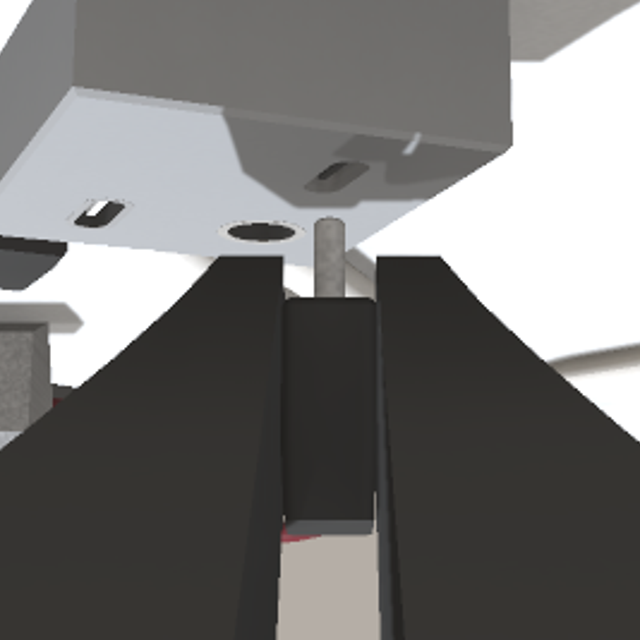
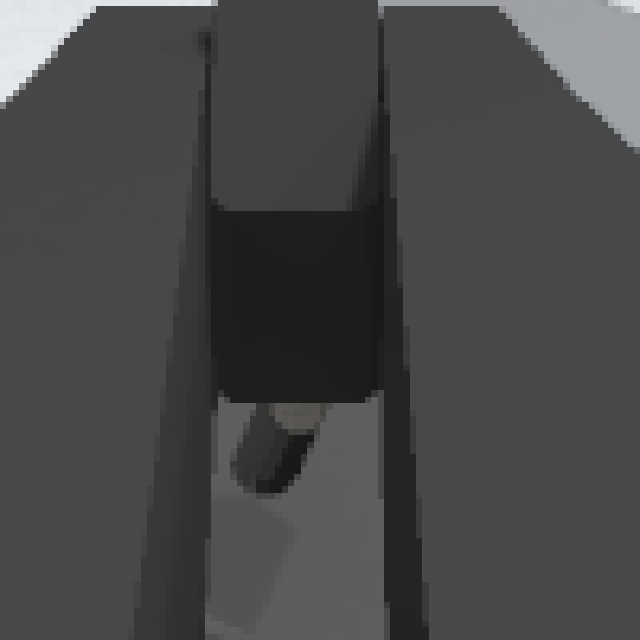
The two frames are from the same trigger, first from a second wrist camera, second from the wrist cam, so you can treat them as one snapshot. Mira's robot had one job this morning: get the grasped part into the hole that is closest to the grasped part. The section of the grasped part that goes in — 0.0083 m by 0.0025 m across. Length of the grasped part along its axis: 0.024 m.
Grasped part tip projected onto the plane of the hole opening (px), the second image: [299, 394]
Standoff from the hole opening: 4.2 mm
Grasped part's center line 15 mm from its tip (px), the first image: [329, 411]

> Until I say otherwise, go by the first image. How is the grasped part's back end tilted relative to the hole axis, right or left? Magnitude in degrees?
0°
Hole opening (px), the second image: [289, 414]

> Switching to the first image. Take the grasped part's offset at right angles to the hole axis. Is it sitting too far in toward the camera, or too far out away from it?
Too far out away from it

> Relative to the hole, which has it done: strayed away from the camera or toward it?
away

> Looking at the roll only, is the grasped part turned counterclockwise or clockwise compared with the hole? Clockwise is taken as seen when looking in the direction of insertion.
Counterclockwise
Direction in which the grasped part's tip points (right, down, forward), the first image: [0.00, -0.96, 0.28]
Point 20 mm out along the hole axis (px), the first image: [335, 418]
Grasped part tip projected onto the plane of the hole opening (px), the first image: [330, 181]
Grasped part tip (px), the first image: [330, 230]
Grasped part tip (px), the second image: [298, 355]
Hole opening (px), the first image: [336, 177]
